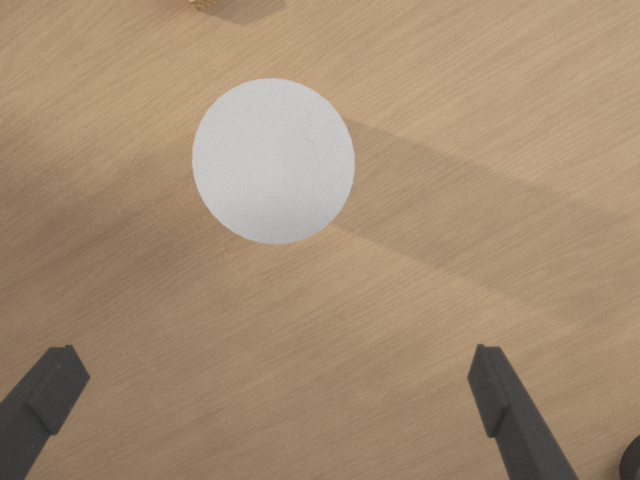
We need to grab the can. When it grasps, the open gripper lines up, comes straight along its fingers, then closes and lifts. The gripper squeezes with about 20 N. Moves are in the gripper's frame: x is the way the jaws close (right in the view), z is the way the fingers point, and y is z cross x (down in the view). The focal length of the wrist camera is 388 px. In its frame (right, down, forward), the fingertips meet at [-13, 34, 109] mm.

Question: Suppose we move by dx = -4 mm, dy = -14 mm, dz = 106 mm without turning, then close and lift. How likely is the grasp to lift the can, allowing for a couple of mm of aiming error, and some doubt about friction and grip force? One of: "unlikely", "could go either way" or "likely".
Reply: likely

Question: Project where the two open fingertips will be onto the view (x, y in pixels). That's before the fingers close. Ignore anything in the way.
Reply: [177, 163] and [402, 160]

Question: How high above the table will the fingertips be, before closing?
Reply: 98 mm

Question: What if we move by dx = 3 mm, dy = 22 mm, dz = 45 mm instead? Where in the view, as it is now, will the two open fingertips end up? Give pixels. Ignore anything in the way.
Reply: [166, 305] and [434, 304]

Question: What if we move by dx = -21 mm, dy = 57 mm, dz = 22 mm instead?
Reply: [109, 404] and [373, 405]

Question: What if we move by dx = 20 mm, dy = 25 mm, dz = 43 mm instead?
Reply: [208, 315] and [477, 314]
